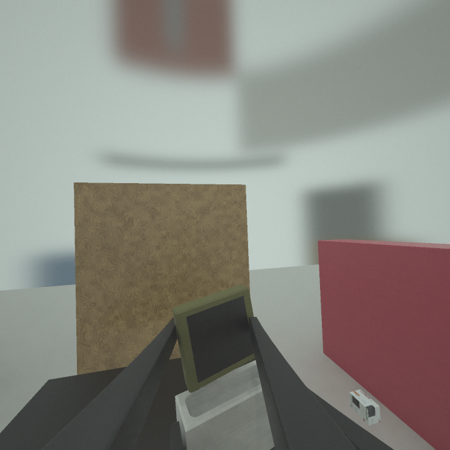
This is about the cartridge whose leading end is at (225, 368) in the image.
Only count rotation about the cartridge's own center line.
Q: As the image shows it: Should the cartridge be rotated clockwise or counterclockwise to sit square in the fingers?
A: clockwise

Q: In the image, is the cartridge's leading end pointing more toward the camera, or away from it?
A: away
